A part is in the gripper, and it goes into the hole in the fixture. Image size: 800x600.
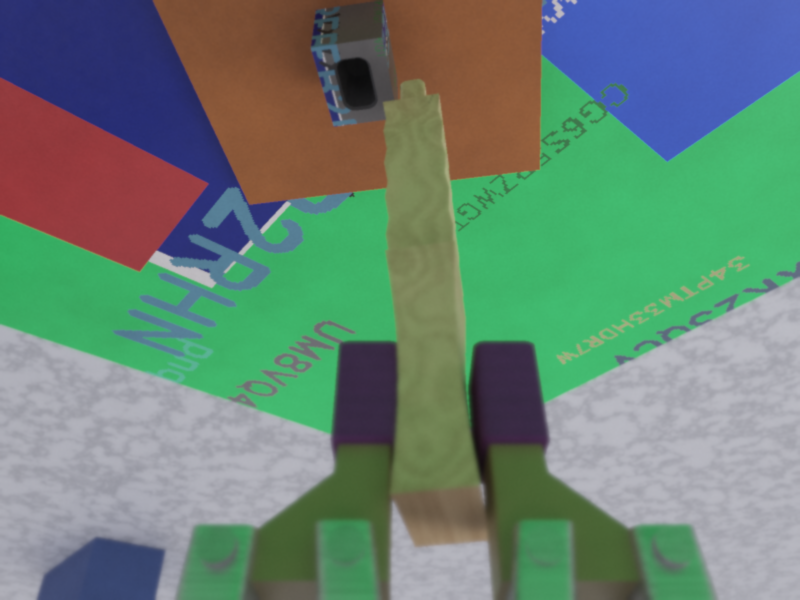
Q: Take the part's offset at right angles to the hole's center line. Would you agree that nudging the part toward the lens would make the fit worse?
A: No
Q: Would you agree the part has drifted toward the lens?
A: No
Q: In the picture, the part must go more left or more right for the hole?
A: More left
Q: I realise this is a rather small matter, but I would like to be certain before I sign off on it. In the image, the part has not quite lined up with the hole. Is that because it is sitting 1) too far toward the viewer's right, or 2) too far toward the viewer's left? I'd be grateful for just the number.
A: 1
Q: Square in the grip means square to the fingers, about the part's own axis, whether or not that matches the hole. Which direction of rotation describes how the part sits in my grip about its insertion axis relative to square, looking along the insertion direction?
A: Counterclockwise
